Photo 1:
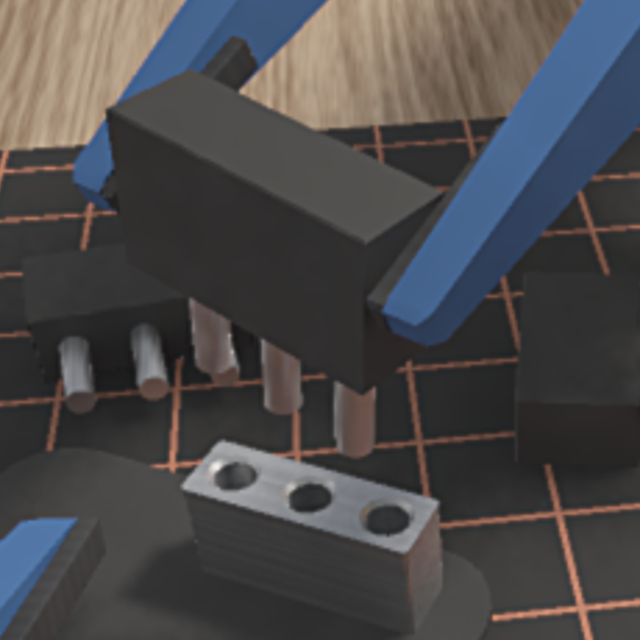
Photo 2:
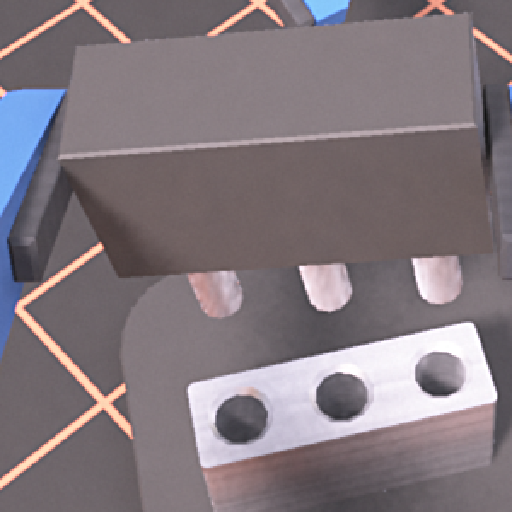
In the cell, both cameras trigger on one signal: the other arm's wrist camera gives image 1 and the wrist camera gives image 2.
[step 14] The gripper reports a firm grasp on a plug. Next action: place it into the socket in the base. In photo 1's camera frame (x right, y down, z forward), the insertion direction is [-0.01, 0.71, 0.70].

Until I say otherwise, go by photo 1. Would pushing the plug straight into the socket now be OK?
Not yet. Tilt the plug's top 5° left and 3° to the far side, pivoting on its bottom. Twist it 13° counterclockwise, as seen from its top. Shift the plug 2 mm right and 2 mm to the far side. Then guide it straight in.
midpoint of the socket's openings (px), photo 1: (309, 494)
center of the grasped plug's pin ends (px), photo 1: (283, 402)
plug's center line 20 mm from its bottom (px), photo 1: (276, 274)
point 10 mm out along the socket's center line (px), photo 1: (301, 439)
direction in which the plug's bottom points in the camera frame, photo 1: [-0.10, 0.68, 0.72]
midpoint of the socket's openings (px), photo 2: (341, 392)
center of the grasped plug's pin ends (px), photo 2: (330, 292)
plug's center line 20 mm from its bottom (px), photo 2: (298, 188)
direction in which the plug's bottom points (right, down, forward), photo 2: [0.14, 0.61, 0.78]
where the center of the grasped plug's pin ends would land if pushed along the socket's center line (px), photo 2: (338, 374)
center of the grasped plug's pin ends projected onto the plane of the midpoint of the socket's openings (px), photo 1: (299, 505)
